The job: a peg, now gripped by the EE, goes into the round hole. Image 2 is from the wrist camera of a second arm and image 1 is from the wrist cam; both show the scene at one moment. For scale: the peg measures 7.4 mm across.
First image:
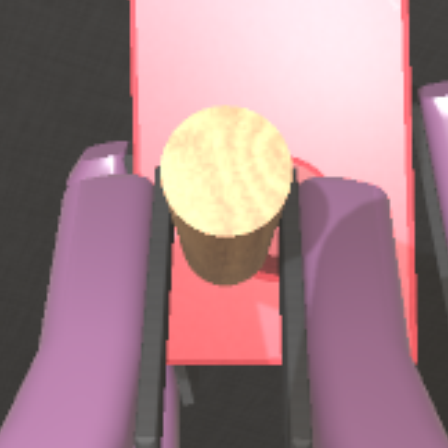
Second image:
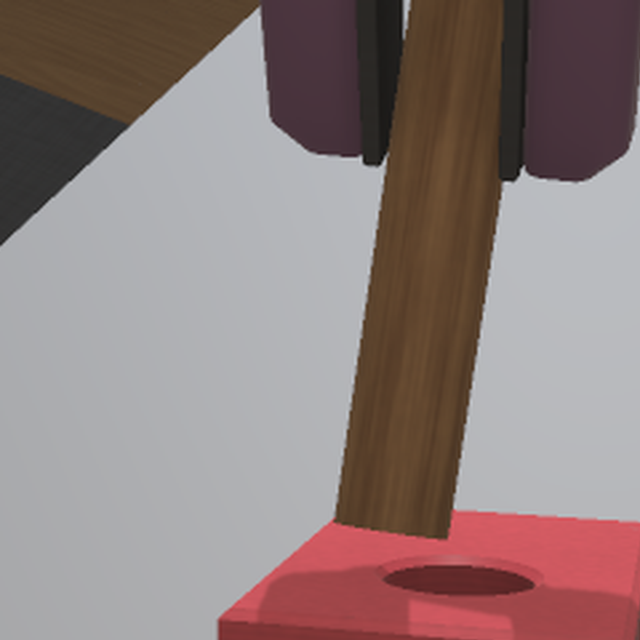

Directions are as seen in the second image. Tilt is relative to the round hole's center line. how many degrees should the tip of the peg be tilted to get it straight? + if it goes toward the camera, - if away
-11°
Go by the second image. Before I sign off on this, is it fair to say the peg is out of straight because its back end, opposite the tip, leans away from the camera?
Yes
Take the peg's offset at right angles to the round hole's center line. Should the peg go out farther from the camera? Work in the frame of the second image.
Yes
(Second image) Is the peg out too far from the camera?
No
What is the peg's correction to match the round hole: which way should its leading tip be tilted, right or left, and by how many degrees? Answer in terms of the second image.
Right, 7 degrees
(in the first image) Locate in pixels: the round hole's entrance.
(277, 218)
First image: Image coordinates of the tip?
(225, 242)
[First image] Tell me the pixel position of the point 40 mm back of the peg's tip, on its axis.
(226, 184)
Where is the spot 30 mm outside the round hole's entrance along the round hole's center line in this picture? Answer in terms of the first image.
(255, 263)
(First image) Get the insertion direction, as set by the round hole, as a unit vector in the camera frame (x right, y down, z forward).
[0.11, -0.01, 0.99]
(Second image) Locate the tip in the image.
(390, 531)
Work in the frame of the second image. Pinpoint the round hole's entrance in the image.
(459, 574)
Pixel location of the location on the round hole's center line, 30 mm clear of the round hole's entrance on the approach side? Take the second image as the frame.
(480, 81)
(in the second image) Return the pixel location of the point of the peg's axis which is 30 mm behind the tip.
(463, 48)
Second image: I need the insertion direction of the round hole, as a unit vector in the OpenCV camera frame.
[-0.03, 0.96, 0.28]
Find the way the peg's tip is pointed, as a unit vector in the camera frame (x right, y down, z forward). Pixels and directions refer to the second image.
[-0.15, 0.98, 0.10]
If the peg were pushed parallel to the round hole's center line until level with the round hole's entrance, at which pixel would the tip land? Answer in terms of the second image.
(389, 575)
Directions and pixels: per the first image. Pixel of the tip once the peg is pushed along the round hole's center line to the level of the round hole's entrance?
(228, 238)
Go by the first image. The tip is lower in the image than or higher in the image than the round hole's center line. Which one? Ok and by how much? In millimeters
lower, 2 mm
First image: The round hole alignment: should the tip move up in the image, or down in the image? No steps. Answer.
up
